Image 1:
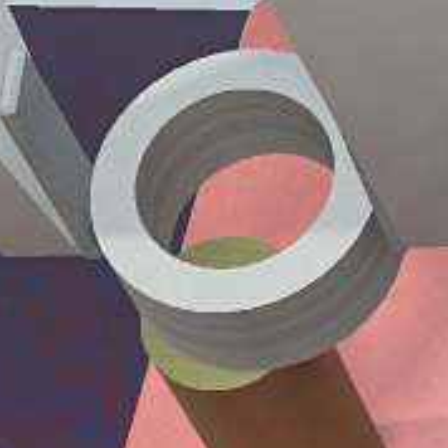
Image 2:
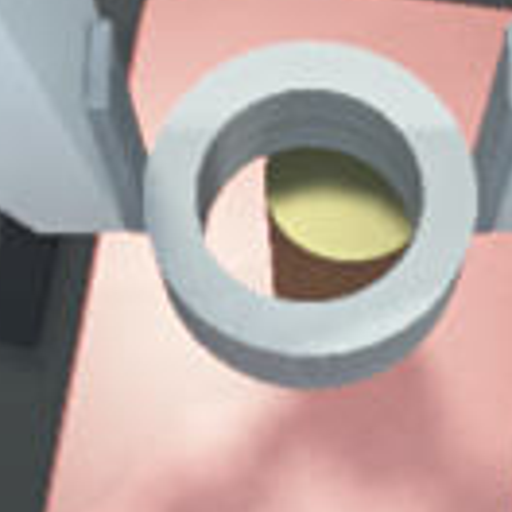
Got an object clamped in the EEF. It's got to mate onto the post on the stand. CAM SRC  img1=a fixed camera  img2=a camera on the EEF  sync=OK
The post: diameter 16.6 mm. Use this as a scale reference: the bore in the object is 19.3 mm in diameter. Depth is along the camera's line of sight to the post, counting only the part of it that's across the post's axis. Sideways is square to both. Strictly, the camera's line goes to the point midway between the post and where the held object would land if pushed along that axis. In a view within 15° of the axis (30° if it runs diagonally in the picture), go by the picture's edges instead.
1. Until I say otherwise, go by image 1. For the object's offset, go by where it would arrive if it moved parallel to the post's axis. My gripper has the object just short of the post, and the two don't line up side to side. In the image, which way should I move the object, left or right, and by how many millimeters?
Left, 6.9 mm
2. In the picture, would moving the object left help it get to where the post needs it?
Yes
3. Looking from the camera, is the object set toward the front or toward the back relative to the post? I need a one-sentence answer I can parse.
It is set toward the back.
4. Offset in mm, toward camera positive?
-4.1 mm
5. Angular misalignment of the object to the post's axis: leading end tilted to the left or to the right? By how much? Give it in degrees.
0°
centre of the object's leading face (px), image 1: [265, 240]
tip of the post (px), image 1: [222, 312]
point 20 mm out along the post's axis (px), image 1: [167, 212]
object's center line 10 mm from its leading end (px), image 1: [240, 190]
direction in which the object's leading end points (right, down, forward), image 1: [0.28, 0.54, 0.79]
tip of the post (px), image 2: [350, 176]
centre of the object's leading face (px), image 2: [309, 243]
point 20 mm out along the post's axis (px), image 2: [357, 83]
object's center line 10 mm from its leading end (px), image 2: [309, 204]
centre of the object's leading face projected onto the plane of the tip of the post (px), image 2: [309, 247]
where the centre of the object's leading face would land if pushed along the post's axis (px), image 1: [268, 246]
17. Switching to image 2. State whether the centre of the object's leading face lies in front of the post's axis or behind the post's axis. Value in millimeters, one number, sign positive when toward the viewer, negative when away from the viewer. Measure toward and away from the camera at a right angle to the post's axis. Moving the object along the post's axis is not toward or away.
7.2
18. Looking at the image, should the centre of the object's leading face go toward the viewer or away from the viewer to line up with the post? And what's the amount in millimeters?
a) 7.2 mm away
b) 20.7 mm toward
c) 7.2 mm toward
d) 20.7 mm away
a
